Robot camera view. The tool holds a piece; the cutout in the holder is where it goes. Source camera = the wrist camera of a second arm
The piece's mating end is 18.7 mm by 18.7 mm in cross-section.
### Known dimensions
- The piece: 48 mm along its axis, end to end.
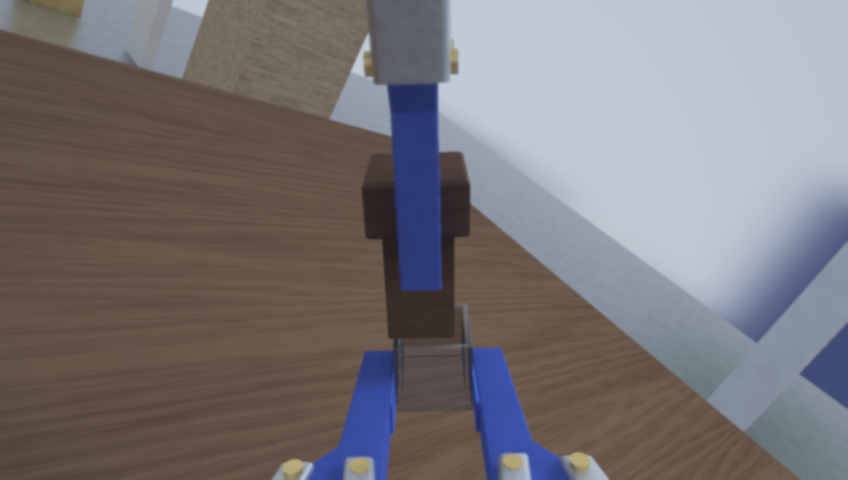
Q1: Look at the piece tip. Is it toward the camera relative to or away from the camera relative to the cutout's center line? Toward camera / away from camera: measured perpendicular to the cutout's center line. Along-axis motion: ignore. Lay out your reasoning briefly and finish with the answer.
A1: Tip at (421, 321), cutout at (432, 324)
Gap along the axis ≈ 2.5 mm
Pushed straight in, it lands at (421, 328)
Its miss has a component of 3.7 px toward the camera
Scale that way ≈ 1.94 px/mm
Offset = 3.7 / 1.94 = 1.9 mm
Answer: Toward
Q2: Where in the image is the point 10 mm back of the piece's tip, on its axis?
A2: (420, 292)
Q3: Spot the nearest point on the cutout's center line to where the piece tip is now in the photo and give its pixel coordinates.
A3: (431, 317)
